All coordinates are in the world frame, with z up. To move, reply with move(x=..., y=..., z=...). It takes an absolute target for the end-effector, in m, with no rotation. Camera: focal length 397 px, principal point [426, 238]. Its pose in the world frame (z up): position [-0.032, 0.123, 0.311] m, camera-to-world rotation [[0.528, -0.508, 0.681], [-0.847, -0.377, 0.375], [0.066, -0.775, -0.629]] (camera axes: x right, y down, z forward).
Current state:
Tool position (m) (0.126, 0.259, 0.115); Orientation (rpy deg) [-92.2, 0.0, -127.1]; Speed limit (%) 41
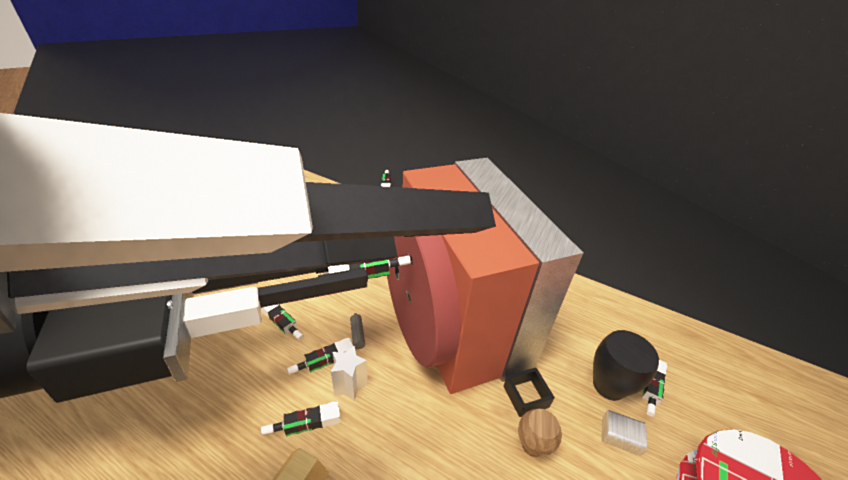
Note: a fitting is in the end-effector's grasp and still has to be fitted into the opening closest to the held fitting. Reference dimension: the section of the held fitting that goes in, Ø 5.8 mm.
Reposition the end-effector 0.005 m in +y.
move(x=0.126, y=0.264, z=0.115)
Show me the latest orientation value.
[-92.2, 0.0, -127.1]
